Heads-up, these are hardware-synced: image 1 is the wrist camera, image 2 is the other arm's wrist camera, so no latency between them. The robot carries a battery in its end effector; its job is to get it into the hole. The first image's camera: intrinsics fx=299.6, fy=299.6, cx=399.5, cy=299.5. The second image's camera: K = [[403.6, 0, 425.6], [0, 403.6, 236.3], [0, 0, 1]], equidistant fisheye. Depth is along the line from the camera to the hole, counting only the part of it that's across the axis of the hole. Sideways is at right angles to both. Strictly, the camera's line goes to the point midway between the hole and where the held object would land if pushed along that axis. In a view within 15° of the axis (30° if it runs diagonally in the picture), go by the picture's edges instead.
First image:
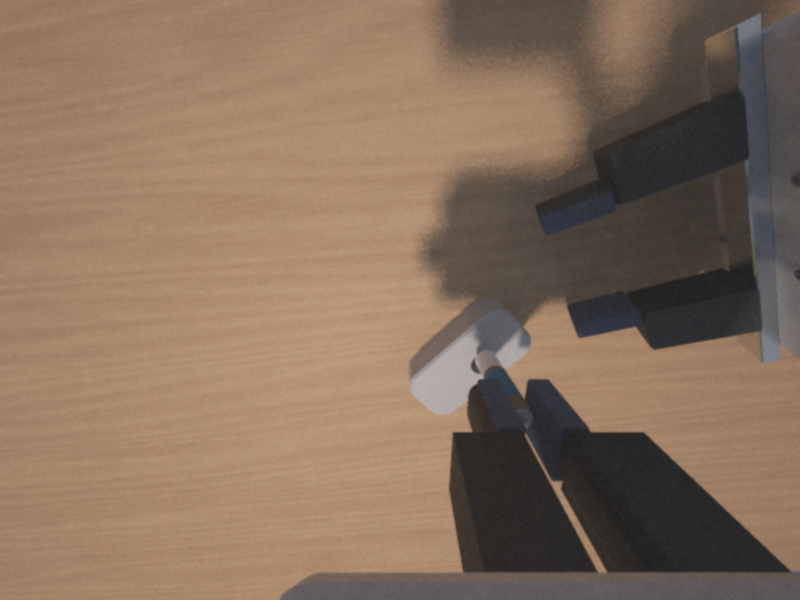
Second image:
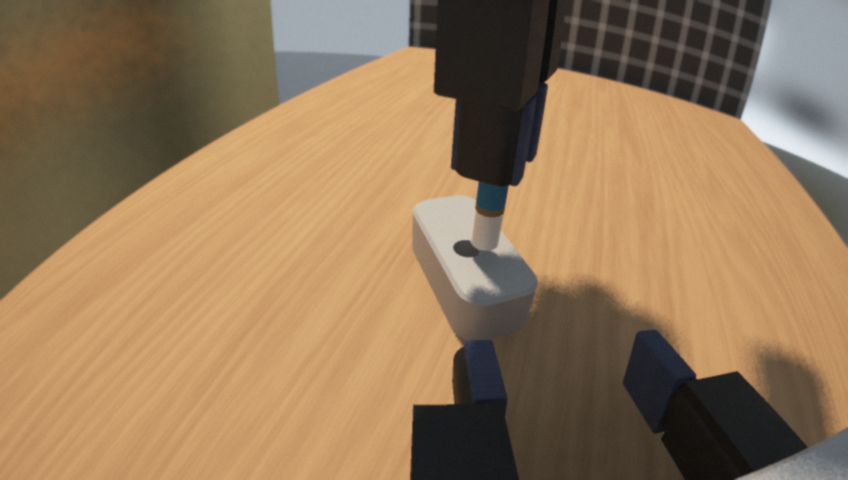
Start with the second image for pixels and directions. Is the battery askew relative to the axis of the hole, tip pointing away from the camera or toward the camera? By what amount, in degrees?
0 deg
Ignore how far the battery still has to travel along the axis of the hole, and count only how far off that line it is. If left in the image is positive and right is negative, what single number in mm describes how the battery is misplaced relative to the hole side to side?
-6.2 mm
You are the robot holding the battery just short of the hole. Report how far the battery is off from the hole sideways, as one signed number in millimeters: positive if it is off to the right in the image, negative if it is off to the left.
+6.2 mm
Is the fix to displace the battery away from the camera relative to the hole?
Yes
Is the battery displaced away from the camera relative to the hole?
No
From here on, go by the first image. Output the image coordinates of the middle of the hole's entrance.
(481, 365)
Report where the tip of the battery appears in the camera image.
(485, 359)
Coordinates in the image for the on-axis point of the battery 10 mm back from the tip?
(491, 369)
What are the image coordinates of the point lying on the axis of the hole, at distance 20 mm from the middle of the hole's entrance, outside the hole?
(492, 387)
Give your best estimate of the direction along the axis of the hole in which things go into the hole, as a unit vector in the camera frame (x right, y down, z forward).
[0.00, -0.31, 0.95]
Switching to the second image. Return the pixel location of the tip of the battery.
(484, 242)
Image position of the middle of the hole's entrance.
(467, 248)
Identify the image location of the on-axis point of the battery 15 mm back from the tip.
(489, 209)
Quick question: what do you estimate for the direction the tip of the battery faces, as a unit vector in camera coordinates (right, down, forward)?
[-0.04, 0.79, 0.61]
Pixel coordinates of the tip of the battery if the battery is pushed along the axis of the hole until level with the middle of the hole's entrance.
(482, 254)
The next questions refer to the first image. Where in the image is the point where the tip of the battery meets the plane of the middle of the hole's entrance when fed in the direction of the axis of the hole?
(482, 353)
